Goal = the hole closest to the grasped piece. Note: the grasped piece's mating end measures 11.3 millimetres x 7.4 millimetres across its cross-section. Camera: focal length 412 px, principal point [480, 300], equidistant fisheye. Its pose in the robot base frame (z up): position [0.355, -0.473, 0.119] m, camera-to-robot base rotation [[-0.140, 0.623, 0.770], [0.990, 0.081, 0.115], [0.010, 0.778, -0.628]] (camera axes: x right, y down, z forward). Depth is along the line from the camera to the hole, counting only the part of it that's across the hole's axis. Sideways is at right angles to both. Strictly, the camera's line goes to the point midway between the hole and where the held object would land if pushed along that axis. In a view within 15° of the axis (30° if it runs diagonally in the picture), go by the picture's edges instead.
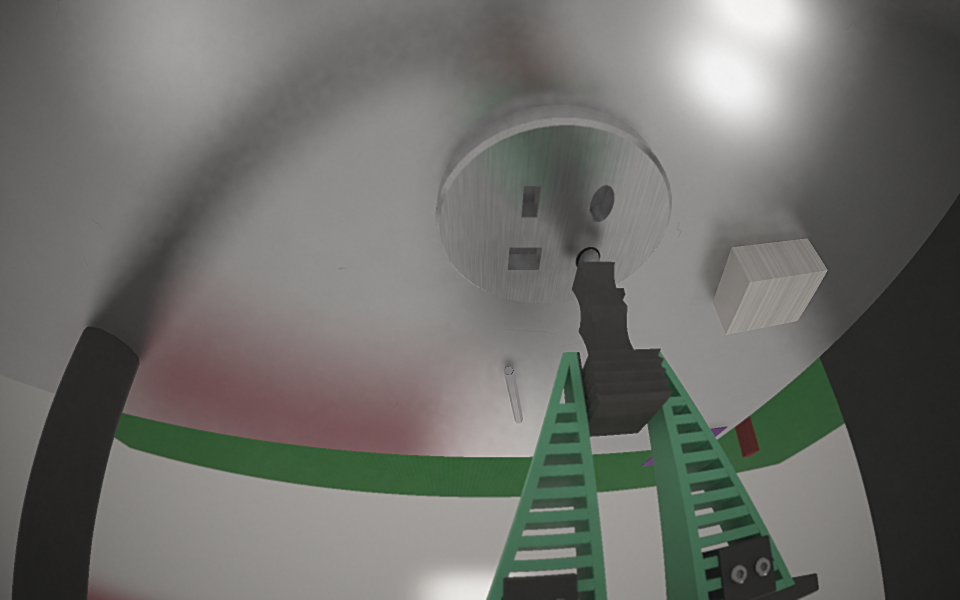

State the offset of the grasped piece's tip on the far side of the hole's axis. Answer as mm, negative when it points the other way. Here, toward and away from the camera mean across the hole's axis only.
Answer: -0.3

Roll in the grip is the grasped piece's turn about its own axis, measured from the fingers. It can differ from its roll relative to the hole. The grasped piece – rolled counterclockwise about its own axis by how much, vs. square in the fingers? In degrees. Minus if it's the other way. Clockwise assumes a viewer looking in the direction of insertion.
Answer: 0

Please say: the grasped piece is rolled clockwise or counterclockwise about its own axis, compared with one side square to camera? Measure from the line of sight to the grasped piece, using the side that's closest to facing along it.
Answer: Clockwise

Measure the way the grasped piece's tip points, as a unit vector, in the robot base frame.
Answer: [-0.01, 0.01, -1.00]

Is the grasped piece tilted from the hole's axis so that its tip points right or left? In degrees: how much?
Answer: 1° right

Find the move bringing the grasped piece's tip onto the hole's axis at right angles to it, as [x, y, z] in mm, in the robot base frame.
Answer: [0.5, -0.1, 0.0]
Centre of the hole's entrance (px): [587, 259]
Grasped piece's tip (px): [588, 259]
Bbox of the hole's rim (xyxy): [576, 247, 599, 270]
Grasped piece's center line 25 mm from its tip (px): [600, 311]
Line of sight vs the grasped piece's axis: 48°
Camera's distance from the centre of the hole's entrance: 15.9 cm
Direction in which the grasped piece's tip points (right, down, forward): [0.00, -0.78, 0.62]

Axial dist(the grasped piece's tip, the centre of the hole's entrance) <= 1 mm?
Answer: Yes
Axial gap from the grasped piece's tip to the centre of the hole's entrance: 0.2 mm
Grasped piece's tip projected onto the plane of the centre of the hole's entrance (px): [588, 258]
